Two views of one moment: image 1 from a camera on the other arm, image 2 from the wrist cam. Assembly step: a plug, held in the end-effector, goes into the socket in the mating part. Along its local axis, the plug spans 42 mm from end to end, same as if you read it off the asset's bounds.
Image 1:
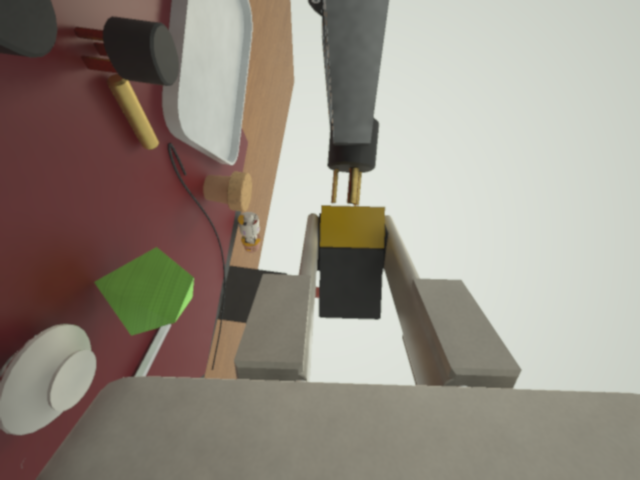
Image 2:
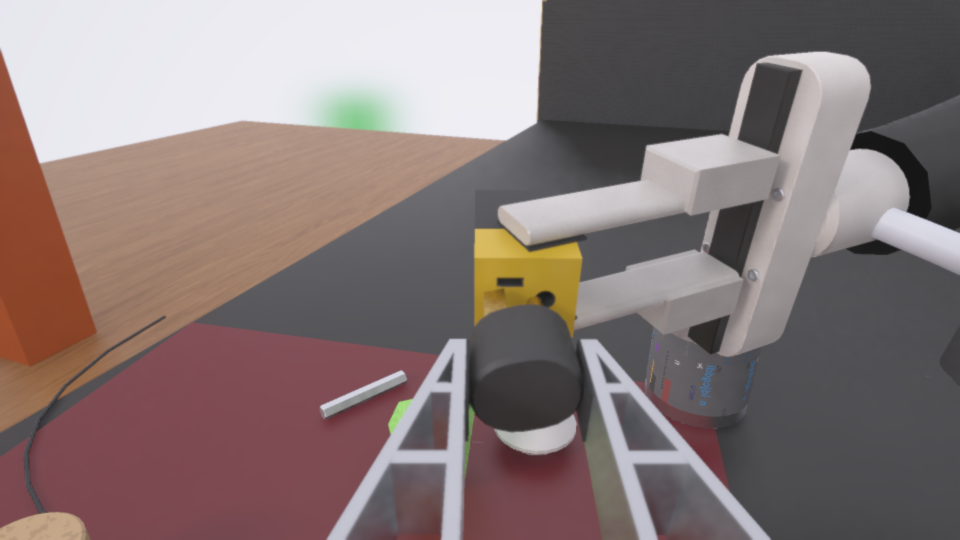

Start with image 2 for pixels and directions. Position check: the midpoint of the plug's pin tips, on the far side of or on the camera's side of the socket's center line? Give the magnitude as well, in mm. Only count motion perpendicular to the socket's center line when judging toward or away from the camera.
far side, 0.7 mm

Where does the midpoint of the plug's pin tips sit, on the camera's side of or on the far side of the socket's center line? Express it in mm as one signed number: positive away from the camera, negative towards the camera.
0.7

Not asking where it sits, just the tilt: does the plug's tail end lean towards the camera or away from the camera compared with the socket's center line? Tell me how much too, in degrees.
towards, 3°

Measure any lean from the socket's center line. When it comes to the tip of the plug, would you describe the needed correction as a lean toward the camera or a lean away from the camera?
Toward

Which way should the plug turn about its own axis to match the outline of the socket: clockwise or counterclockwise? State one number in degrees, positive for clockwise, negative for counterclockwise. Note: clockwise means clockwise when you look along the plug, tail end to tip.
13

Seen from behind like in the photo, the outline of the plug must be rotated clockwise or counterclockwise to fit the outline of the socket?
clockwise

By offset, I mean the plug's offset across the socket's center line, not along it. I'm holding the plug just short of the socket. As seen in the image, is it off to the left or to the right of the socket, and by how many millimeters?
To the left, 3.6 mm
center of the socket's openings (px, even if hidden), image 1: (350, 207)
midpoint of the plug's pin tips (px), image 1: (347, 204)
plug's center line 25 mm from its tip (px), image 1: (351, 155)
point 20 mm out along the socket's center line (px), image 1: (351, 167)
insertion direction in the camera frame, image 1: [-0.03, 1.00, 0.06]
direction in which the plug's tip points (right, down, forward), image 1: [-0.08, 0.99, 0.07]
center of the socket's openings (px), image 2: (525, 299)
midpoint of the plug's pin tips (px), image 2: (514, 305)
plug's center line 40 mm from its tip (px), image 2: (526, 392)
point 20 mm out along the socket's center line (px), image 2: (531, 339)
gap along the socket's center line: 1.7 mm
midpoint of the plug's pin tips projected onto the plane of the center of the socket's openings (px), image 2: (514, 302)
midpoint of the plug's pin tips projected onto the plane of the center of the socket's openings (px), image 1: (347, 207)

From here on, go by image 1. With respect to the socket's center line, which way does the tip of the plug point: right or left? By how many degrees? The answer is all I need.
left, 3°

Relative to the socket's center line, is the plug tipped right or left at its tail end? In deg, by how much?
right, 3°
